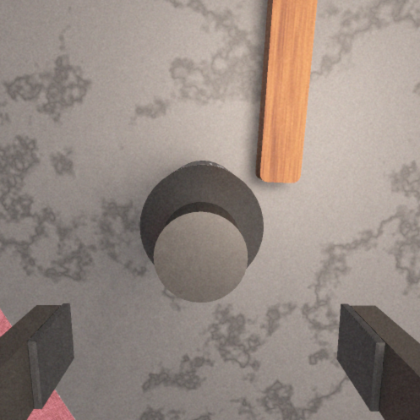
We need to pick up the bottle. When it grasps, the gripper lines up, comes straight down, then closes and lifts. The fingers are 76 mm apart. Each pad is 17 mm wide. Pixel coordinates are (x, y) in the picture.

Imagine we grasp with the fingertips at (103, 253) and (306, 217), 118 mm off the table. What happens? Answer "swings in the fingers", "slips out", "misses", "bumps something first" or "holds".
holds
